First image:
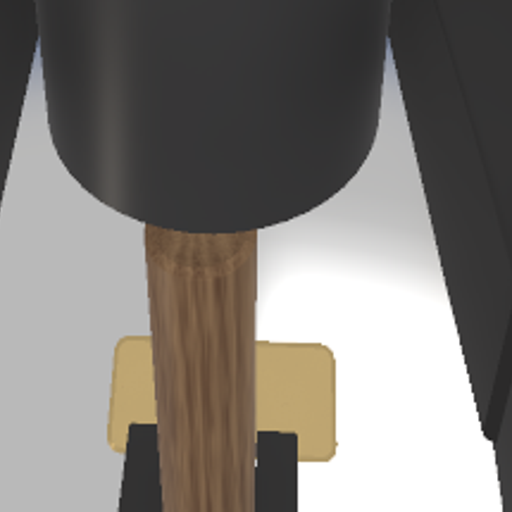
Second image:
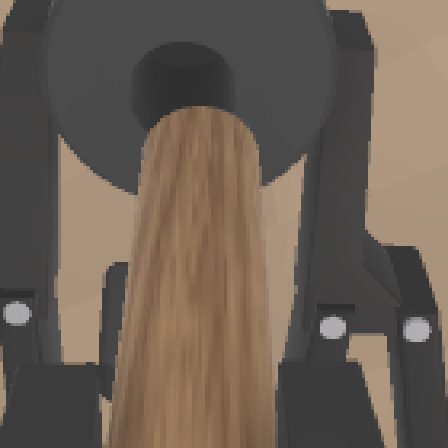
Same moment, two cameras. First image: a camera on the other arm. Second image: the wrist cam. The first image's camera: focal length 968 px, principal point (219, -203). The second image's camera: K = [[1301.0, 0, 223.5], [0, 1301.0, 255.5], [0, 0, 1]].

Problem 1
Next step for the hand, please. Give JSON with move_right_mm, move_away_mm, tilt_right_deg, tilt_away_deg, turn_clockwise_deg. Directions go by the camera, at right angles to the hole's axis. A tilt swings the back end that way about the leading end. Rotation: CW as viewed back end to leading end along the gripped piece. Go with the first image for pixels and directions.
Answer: {"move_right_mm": 2.8, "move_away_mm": 1.4, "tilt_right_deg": -1, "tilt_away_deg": 0, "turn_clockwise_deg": 0}

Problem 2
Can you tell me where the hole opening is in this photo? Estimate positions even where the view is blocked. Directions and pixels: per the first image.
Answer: (219, 116)

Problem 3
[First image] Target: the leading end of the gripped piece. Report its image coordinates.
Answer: (200, 224)

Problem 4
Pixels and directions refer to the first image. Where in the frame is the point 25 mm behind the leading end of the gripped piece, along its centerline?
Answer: (203, 335)

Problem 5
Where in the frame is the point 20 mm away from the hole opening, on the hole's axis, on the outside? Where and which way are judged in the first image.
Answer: (219, 218)

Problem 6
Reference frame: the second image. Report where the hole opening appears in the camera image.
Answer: (182, 93)

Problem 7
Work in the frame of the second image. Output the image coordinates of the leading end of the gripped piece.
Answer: (200, 157)

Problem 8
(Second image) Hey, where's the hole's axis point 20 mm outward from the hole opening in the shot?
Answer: (181, 147)

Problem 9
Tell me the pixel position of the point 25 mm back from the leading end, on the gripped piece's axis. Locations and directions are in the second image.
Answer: (198, 241)

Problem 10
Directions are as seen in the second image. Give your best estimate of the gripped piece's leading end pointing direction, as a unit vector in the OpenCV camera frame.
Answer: [0.00, -0.49, 0.87]

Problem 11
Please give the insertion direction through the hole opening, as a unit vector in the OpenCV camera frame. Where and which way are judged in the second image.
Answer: [-0.02, -0.49, 0.87]

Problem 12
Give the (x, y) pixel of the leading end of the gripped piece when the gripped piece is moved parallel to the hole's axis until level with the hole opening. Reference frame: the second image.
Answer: (200, 103)

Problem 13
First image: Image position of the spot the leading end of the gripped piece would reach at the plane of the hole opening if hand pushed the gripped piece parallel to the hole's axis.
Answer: (199, 124)
